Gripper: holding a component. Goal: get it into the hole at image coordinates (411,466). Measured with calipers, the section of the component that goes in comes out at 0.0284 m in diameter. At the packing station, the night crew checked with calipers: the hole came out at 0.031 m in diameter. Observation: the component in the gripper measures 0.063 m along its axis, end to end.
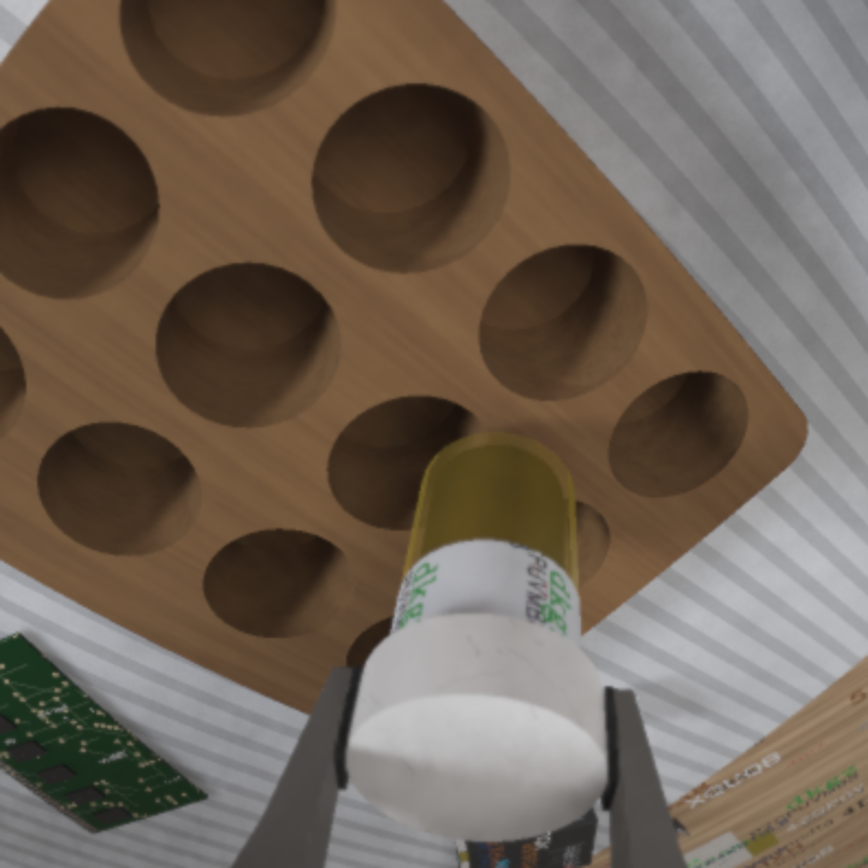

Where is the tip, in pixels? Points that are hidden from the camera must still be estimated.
(498, 493)

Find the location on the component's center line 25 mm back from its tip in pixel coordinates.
(490, 584)

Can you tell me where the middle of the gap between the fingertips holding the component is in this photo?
(482, 694)

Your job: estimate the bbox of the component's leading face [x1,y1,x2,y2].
[429, 435, 566, 546]

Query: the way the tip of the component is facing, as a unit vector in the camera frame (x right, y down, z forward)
[0.02, -0.48, 0.88]

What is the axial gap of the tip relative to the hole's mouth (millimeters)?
5.3

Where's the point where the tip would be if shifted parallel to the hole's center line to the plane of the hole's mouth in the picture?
(491, 476)

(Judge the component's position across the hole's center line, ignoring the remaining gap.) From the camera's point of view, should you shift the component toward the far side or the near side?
The near side

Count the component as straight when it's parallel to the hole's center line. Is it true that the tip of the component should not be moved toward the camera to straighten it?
No

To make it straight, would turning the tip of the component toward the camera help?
Yes

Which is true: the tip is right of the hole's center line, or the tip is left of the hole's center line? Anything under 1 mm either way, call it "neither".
right

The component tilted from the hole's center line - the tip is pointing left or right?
right

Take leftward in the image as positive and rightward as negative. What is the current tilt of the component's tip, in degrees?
-16°

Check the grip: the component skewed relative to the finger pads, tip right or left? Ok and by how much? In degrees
0°
